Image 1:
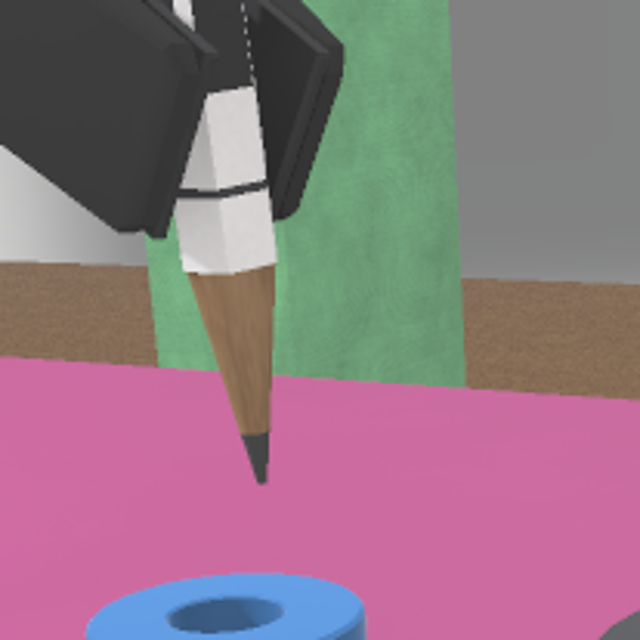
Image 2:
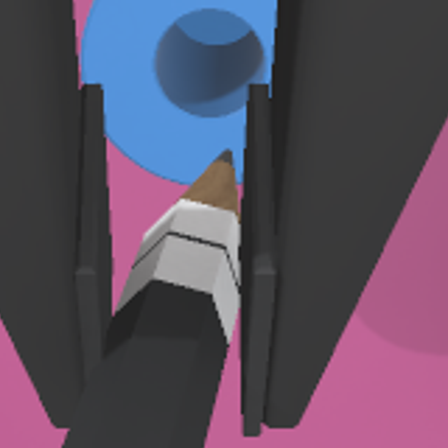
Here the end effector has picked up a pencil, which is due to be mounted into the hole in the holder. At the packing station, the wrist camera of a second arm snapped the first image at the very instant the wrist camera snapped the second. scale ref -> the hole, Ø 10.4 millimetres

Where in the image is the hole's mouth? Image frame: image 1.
(226, 613)
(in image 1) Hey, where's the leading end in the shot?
(262, 482)
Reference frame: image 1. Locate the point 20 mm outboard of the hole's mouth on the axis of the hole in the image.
(203, 390)
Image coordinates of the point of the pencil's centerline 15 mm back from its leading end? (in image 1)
(237, 311)
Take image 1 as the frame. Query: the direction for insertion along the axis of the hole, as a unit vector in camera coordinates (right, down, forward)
[0.04, 0.93, 0.37]
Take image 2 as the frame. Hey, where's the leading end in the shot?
(227, 153)
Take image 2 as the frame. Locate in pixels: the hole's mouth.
(210, 65)
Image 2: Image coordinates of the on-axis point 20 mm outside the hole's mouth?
(203, 136)
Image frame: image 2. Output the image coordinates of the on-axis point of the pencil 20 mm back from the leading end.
(196, 252)
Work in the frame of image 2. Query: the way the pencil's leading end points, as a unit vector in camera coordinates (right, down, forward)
[0.15, -0.53, 0.84]
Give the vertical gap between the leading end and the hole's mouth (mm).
12.1
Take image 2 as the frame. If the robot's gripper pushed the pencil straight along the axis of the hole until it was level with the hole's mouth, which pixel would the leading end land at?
(229, 110)
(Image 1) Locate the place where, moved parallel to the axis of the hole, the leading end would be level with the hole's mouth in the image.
(274, 616)
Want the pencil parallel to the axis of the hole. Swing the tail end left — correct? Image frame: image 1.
no
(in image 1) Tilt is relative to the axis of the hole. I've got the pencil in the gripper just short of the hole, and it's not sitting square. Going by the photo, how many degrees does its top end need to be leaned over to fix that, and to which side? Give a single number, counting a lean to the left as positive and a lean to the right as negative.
-3°
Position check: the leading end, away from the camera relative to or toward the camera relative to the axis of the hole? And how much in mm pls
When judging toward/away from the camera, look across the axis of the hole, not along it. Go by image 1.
2.1 mm toward
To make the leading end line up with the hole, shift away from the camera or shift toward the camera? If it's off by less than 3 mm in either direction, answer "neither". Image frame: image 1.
neither
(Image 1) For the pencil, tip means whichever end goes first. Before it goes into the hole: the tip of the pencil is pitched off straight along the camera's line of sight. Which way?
Away from the lens
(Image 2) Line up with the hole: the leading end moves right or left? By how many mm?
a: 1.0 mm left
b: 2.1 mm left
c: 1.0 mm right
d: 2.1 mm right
b
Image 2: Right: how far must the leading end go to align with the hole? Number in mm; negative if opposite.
-2.1
